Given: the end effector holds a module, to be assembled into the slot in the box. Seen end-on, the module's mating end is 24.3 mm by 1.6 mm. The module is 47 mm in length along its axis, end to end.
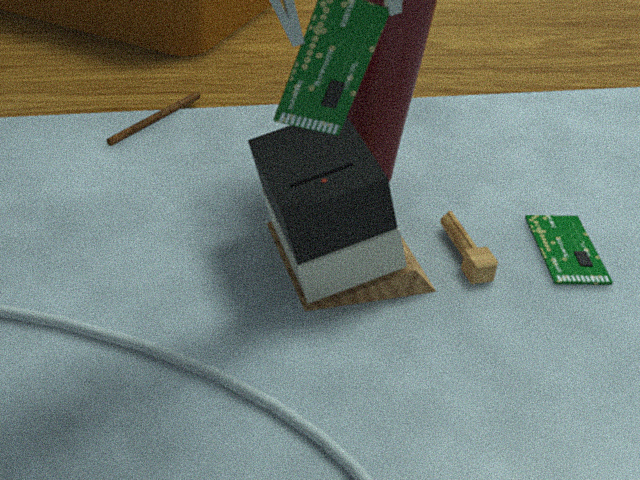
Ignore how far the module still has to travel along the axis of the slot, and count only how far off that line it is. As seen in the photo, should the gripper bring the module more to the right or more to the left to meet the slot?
It should bring it more to the right.
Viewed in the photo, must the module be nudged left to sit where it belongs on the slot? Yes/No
No
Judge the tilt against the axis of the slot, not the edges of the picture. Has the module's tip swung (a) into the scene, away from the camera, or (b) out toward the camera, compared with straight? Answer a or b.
b
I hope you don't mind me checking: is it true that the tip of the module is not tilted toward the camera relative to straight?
No
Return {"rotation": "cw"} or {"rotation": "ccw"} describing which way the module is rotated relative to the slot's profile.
{"rotation": "cw"}
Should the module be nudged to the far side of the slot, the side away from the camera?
Yes
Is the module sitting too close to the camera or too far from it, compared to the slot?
Too close
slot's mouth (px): [321, 175]
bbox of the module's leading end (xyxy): [273, 119, 338, 135]
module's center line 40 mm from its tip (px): [348, 20]
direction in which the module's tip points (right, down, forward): [-0.35, 0.80, 0.49]
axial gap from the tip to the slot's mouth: 23.8 mm
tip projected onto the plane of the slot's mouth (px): [320, 181]
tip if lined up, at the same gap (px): [307, 121]
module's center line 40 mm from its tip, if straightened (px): [279, 23]
